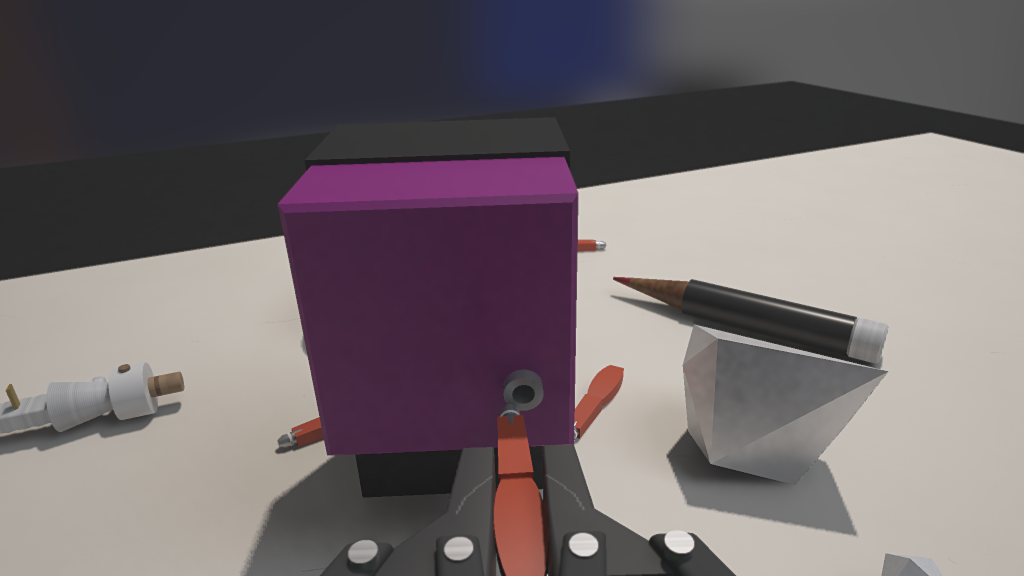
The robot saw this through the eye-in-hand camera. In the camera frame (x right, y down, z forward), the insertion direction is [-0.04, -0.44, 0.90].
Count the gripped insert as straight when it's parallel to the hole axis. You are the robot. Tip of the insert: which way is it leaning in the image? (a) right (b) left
b
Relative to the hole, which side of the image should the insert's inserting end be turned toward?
Right
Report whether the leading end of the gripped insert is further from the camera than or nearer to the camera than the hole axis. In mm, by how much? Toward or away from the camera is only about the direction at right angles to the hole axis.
further, 3 mm
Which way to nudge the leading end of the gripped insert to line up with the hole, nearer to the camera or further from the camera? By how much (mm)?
nearer, 3 mm
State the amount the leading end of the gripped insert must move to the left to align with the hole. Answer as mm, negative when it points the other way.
-4
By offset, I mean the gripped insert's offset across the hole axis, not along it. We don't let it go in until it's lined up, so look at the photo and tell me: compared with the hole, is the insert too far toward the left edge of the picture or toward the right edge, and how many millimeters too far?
Toward the left edge, 4 mm
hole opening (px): [523, 394]
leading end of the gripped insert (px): [509, 408]
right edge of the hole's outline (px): [535, 393]
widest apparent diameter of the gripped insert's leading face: 12 px
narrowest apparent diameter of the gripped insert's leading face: 10 px
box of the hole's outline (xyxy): [512, 384, 534, 403]
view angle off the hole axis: 36°
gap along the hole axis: 1 mm
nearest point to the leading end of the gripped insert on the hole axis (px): [523, 396]
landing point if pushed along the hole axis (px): [509, 406]
